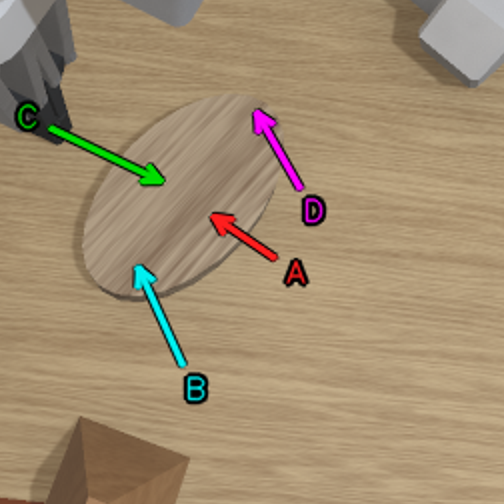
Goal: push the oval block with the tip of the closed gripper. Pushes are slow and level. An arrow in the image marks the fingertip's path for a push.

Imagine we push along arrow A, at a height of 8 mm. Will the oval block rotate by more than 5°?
No
